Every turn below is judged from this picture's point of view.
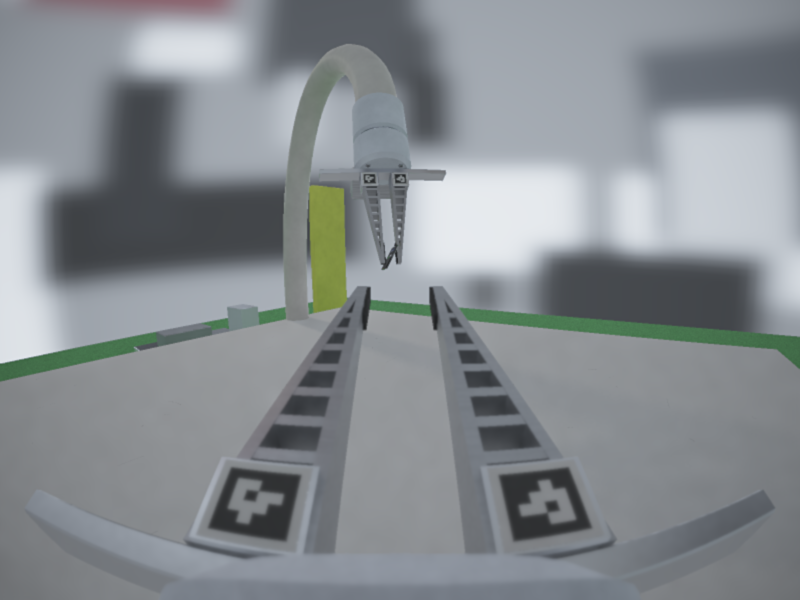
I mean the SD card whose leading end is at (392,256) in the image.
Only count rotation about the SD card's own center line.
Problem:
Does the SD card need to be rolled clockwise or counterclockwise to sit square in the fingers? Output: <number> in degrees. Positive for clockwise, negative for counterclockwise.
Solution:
-29
